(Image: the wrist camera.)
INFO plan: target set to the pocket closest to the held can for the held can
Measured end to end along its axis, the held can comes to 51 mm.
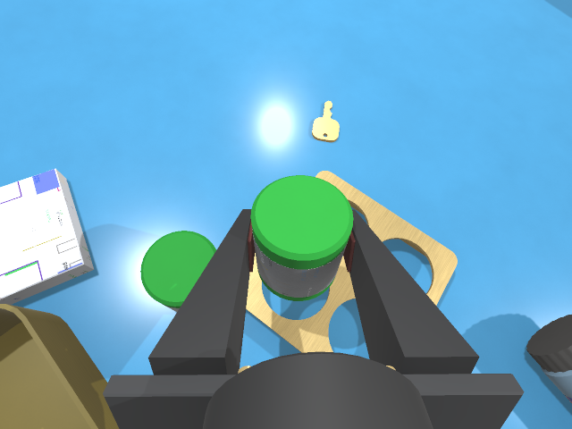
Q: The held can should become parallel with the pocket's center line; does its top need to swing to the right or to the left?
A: Right
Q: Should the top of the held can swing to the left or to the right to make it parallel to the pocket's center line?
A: Right
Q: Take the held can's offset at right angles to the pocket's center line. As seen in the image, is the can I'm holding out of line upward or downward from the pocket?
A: upward
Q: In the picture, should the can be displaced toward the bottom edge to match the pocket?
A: Yes
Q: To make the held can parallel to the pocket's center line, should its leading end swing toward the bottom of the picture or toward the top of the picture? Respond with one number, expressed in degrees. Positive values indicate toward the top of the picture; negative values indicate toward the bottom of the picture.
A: +10.5
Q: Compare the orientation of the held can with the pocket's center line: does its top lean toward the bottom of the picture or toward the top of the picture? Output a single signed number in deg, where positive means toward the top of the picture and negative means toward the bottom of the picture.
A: +10.5
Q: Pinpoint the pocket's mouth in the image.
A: (296, 284)
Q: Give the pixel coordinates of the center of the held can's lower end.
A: (297, 263)
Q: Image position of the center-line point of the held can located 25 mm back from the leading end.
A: (299, 241)
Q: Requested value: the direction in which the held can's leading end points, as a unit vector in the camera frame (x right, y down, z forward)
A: [-0.02, 0.56, 0.83]
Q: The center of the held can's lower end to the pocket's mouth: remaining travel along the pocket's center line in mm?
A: Unclear from nearly end-on: probably 28 to 52 mm. A side view would help.
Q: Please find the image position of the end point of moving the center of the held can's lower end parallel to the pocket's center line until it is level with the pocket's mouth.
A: (290, 279)
